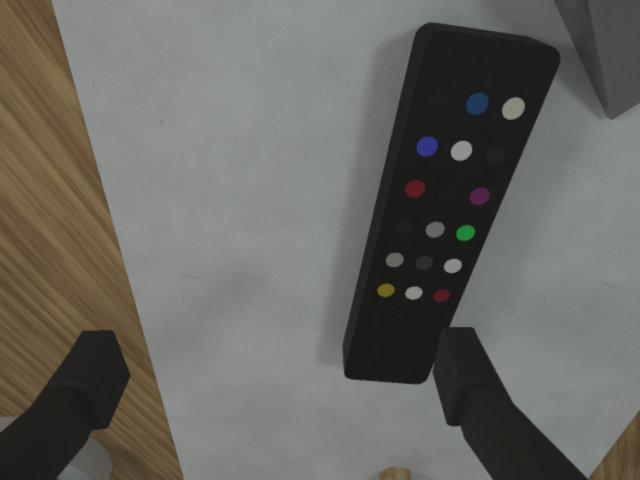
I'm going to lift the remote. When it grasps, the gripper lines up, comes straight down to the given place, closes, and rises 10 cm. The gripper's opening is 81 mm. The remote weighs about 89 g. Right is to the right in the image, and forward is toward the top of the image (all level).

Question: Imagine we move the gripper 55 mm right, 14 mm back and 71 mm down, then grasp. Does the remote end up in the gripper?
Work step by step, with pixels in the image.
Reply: Open fingertips: (328, 242) and (523, 241)
Their height above the table: 7 mm
Way in: clear.
The fingers overlap it by 10 mm from their tips.
Width at the pads: 43 mm
Once gripped, the pads press on it about 5° from head-on.
Weight: about 89 g
Center of mass: (422, 242), 1 mm horizontally from the middle of where it's gripped
The pads can hold that.
Answer: Yes

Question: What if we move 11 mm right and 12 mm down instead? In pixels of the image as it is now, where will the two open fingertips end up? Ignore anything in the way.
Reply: (177, 321) and (465, 318)

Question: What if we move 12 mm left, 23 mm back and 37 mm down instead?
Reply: (145, 318) and (370, 316)
